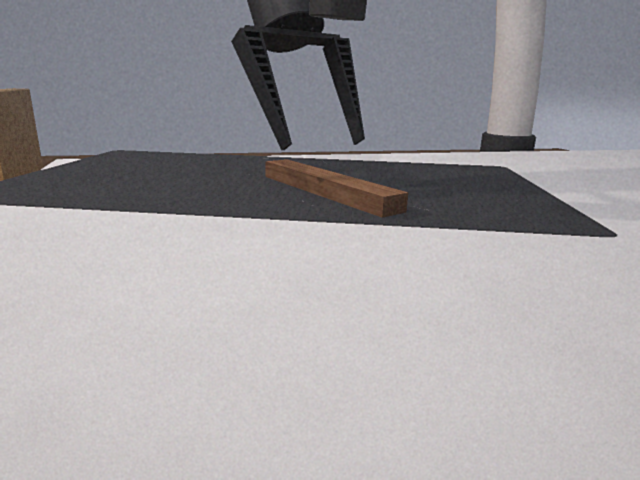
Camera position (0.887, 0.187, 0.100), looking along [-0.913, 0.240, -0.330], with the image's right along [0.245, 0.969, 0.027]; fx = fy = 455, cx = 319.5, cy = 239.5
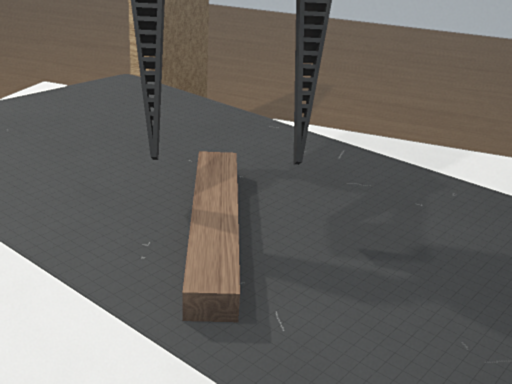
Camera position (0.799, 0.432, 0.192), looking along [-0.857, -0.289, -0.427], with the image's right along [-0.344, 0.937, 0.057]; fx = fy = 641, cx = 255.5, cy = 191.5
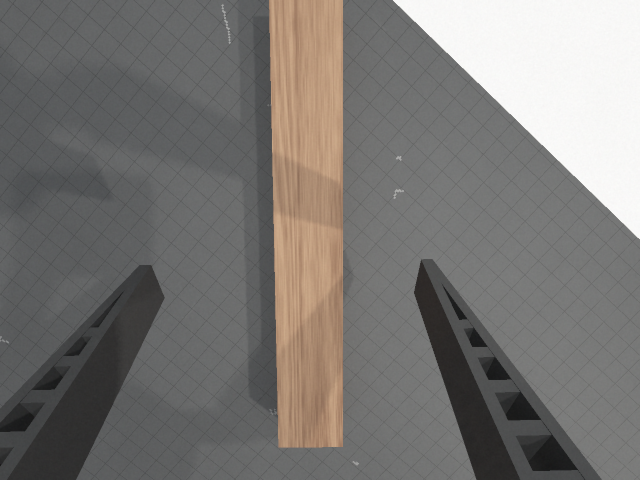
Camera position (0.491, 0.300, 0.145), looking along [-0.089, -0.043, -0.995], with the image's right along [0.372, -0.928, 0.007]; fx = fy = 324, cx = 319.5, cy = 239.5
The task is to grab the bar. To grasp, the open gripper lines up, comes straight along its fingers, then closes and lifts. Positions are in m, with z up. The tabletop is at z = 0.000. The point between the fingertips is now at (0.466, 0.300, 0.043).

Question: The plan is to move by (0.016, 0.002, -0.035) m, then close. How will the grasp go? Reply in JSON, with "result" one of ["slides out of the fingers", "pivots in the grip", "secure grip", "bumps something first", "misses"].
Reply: {"result": "secure grip"}

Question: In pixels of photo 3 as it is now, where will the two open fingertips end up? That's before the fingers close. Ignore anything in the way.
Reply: (206, 227) and (403, 223)

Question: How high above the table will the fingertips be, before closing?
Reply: 0.008 m

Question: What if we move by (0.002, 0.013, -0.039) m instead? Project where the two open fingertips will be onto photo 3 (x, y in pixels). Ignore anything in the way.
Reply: (174, 246) and (364, 242)

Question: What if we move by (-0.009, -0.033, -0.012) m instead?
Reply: (251, 329) and (479, 324)
